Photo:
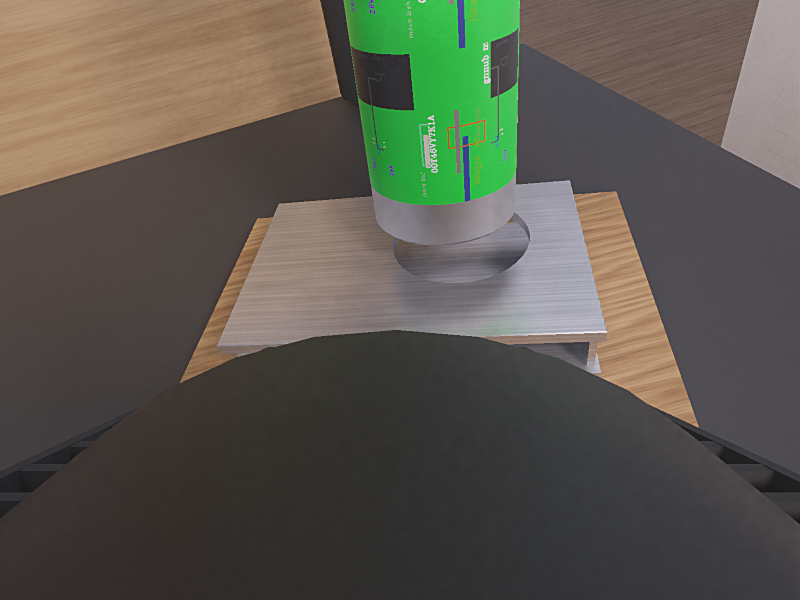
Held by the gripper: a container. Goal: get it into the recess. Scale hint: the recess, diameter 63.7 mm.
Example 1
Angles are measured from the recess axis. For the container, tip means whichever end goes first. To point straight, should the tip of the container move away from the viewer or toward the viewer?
away
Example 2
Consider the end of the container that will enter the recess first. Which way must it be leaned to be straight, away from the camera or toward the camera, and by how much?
Away from the camera, 6°
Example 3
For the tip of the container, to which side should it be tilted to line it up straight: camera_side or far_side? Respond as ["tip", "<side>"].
["tip", "far_side"]
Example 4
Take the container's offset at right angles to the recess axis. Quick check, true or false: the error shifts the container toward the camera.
True
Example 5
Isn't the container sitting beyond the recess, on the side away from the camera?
No
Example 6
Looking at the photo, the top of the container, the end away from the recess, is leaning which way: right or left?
right
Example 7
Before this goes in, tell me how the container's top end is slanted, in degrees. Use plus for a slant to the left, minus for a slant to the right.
-2°
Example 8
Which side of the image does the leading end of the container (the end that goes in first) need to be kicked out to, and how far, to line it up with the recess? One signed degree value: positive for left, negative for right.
-2°
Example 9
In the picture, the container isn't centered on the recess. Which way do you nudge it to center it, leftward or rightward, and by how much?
Rightward, 5.7 mm
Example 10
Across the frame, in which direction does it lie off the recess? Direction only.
left
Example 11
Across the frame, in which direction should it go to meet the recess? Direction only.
right
